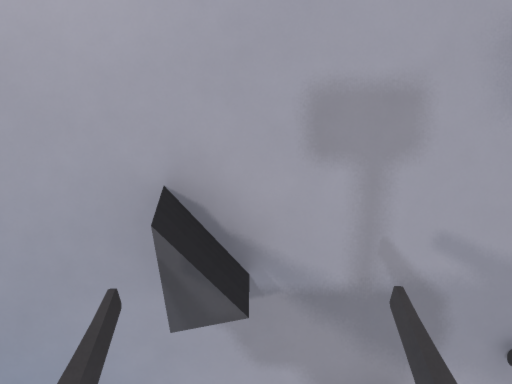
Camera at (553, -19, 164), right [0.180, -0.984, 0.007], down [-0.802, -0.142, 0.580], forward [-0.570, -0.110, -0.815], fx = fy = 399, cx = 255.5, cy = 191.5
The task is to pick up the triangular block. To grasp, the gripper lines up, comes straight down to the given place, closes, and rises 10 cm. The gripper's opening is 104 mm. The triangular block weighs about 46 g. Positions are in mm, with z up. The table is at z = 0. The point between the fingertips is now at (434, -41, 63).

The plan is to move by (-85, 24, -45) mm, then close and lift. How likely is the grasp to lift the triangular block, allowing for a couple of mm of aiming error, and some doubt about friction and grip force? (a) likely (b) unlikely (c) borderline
b
